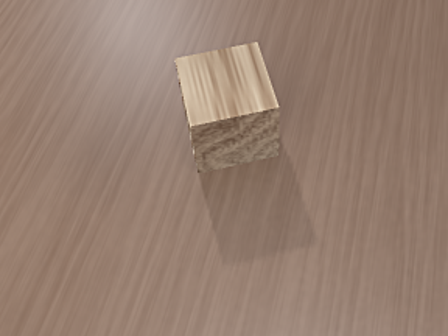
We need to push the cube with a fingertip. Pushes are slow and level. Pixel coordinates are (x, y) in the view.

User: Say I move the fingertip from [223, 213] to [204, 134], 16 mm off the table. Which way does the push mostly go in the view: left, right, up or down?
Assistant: up

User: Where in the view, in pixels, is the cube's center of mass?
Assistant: [227, 107]

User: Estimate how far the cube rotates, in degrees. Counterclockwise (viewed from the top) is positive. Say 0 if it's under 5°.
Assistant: -25
